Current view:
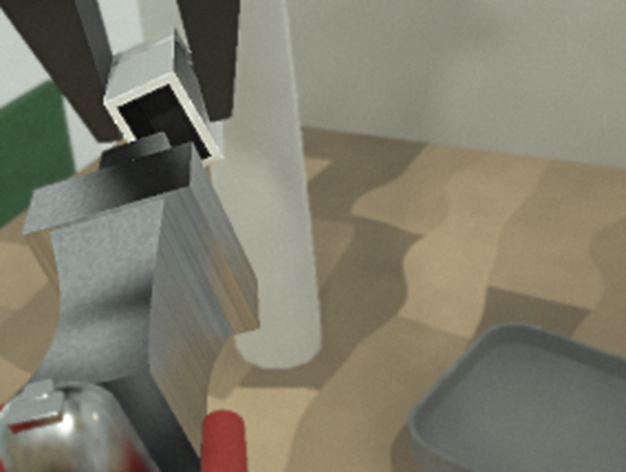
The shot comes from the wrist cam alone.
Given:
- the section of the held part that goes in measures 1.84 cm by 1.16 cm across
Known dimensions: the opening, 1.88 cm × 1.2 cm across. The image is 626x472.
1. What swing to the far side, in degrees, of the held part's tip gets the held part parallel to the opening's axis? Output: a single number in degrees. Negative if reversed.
4
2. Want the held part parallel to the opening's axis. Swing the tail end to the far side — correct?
No
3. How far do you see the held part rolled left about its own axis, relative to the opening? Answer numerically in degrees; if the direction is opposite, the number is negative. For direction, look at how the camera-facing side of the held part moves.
-5
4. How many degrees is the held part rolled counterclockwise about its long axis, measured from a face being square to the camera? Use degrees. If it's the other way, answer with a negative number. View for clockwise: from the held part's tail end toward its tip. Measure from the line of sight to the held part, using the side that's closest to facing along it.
28
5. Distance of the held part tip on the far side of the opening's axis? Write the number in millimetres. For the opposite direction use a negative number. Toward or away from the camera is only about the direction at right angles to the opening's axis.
-4.7
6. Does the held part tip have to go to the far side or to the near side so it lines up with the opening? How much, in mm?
Far side, 4.7 mm
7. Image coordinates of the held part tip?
[153, 179]
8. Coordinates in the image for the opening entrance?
[164, 132]
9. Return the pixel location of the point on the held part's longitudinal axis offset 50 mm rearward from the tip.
[128, 414]
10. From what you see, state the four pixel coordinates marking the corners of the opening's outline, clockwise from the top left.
[116, 107], [169, 83], [211, 156], [160, 178]
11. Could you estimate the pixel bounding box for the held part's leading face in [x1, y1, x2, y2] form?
[104, 131, 201, 224]
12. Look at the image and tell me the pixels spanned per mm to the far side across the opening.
4.3
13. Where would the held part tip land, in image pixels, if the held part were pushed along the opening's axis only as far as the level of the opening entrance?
[157, 111]
